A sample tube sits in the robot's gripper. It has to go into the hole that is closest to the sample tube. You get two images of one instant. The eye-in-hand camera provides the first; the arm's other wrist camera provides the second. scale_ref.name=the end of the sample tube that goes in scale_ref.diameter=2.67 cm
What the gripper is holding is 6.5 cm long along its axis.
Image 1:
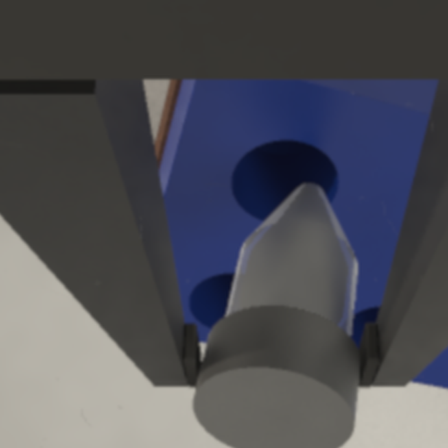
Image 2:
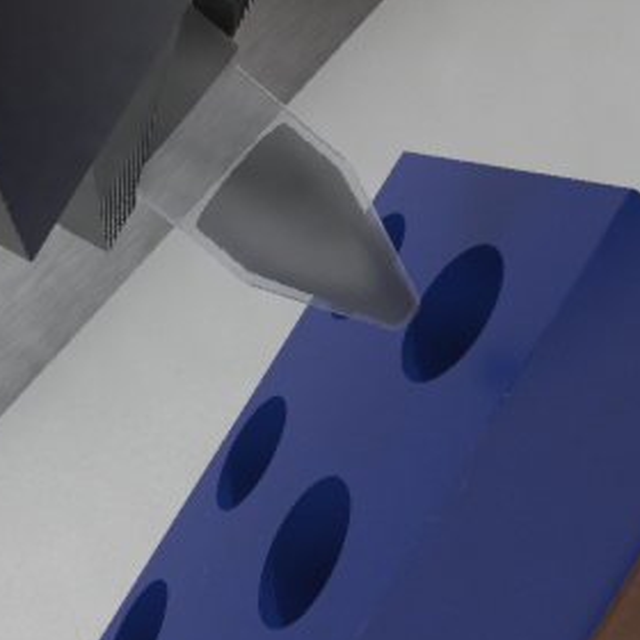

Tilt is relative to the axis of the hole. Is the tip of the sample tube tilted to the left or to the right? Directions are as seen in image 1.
The tip is tilted to the right.

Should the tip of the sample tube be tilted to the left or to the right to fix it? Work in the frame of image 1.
The tip should be tilted to the left.

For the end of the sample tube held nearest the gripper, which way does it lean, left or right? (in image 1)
left

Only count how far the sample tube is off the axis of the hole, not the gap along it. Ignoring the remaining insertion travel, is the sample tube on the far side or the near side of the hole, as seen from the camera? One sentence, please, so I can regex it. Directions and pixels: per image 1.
It is on the near side.

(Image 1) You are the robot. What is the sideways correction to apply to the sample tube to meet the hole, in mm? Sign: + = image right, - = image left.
-6.2 mm

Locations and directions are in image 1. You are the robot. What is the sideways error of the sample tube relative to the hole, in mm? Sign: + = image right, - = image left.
+6.2 mm

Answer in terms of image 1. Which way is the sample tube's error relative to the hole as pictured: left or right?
Right
